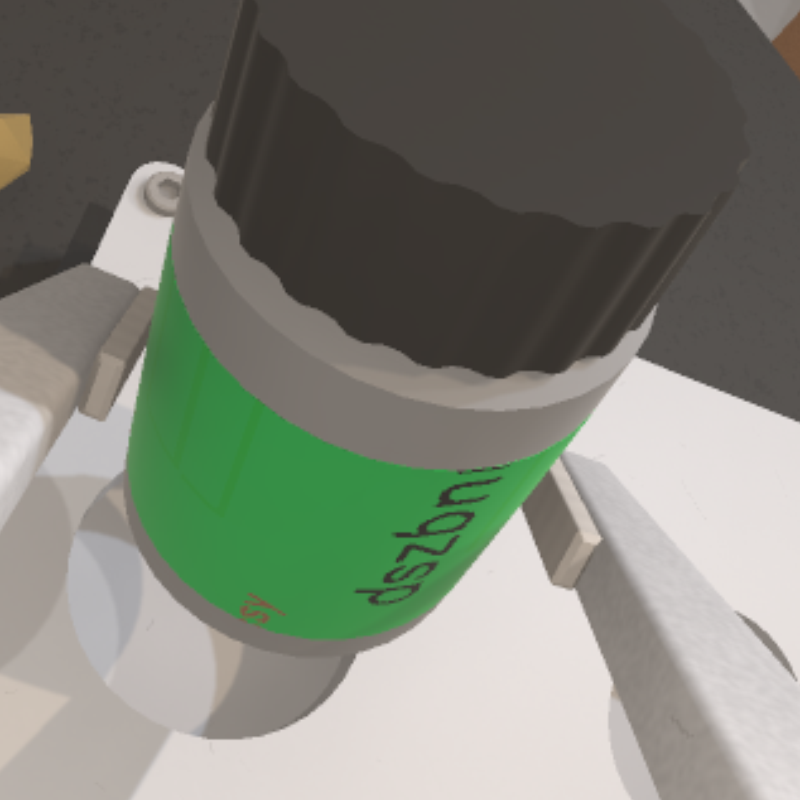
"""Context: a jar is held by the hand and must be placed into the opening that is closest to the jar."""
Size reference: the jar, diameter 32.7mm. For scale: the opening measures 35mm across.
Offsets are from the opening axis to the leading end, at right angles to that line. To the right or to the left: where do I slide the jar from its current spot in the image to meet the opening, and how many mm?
To the left, 1.1 mm
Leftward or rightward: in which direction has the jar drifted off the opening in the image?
Rightward
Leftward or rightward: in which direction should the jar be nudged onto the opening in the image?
Leftward
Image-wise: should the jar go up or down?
Down
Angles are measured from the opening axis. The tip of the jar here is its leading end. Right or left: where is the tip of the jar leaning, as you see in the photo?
right
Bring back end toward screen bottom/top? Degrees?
Toward screen bottom, 10.9°
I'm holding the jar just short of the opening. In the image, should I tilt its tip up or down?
Up
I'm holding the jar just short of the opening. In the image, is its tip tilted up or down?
Down
